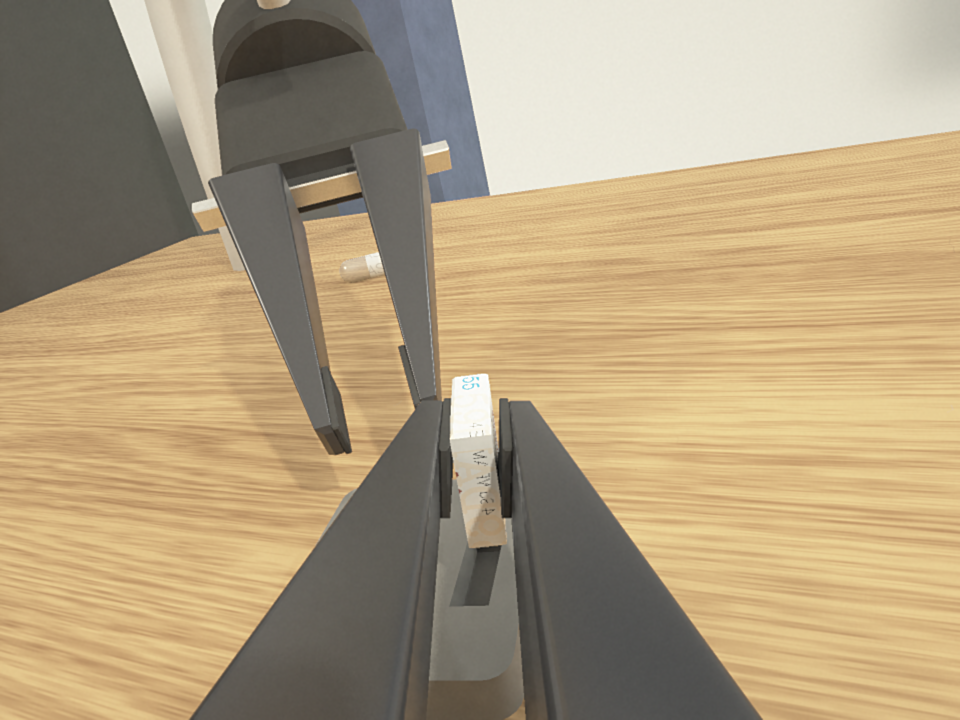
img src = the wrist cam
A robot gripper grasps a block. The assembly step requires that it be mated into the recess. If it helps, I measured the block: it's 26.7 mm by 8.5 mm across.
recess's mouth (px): (479, 564)
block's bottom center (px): (487, 510)
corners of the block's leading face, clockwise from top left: (472, 481), (499, 478), (503, 544), (472, 548)
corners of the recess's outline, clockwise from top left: (471, 529), (505, 527), (488, 605), (449, 606)
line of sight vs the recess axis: 50.6°
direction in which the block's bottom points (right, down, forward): [0.13, 0.89, 0.44]
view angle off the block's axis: 51.7°
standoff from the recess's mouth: 13.9 mm
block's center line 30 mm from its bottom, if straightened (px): (460, 401)
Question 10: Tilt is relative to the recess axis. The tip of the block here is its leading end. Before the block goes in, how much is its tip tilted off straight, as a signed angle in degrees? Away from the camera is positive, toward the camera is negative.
+3.1°
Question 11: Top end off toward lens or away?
toward
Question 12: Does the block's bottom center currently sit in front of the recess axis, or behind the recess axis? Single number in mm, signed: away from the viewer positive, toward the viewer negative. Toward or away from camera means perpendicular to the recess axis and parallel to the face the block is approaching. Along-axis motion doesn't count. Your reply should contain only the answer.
1.3
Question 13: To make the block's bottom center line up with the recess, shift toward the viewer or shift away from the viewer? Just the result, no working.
toward
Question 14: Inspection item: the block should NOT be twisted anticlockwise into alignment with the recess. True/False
True
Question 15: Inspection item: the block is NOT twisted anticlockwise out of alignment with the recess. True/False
False
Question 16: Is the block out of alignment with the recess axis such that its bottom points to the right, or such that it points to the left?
left
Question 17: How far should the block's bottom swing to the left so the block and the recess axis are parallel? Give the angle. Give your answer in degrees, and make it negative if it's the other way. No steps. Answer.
-3.8
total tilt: 4.9°
